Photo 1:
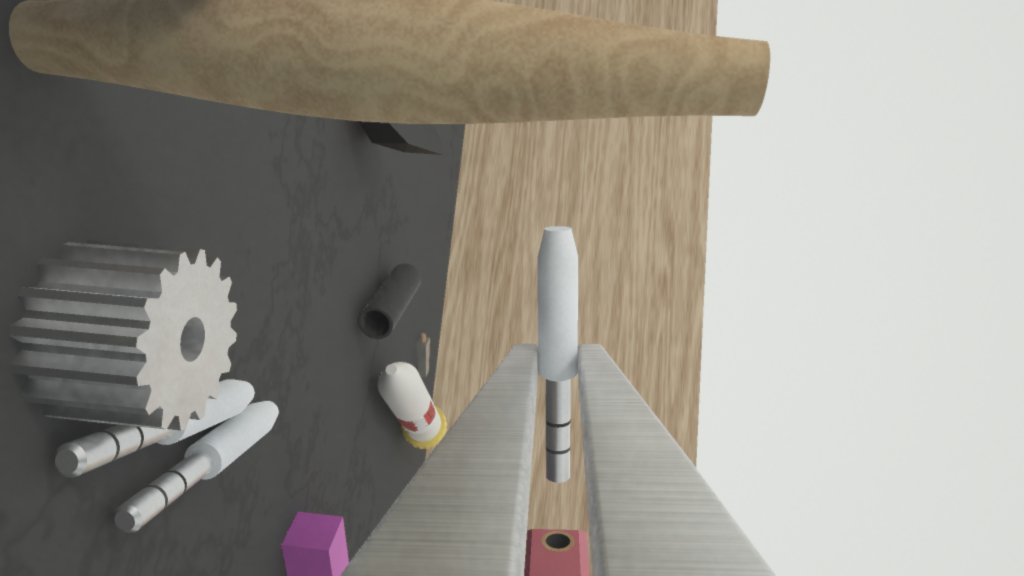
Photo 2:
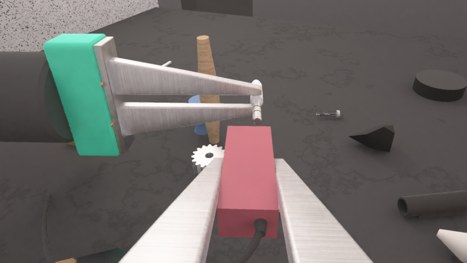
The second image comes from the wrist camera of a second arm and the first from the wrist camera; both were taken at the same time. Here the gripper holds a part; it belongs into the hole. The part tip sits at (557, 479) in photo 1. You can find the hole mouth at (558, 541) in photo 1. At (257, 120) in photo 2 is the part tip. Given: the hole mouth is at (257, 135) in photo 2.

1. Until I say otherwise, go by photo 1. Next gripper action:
It's lined up and straight, so slide it straight in.
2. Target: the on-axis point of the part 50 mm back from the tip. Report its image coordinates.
(557, 296)
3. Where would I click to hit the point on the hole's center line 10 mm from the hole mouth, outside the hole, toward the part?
(557, 508)
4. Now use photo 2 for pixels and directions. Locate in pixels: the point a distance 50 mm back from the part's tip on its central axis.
(256, 91)
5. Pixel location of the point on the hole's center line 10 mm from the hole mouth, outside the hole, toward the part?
(257, 127)
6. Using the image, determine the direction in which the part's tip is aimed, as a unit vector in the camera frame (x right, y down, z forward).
[-0.05, 0.52, -0.85]
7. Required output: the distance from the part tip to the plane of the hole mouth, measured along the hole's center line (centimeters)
1.87 cm
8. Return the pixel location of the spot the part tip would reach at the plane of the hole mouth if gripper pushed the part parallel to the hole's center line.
(257, 135)
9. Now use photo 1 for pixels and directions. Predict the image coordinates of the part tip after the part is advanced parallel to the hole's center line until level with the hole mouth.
(557, 541)
